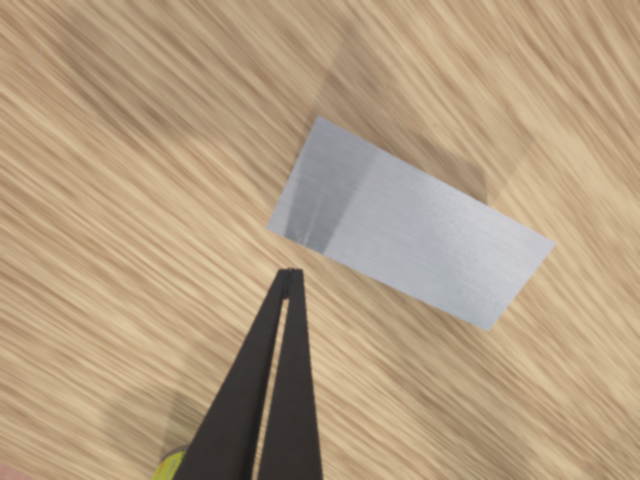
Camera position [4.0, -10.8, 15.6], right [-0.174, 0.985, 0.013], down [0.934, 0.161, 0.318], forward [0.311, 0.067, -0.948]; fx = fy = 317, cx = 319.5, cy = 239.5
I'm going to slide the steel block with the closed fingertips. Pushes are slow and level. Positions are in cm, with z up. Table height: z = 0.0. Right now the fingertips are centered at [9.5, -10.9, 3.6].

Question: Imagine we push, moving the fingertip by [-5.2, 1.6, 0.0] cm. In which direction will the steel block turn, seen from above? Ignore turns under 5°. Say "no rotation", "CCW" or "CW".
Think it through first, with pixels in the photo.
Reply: The push goes from [291, 272] to [356, 149].
In the photo, it goes mostly up.
The center of mass is at [396, 218]. Projected to the push's height, it's at [404, 226].
The push's line passes left of the center of mass.
Pushing up, left of the center of mass, turns it clockwise.
Answer: CW

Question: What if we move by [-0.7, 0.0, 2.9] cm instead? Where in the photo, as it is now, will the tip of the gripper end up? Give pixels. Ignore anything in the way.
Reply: [287, 291]

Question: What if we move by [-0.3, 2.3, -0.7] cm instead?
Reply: [344, 266]
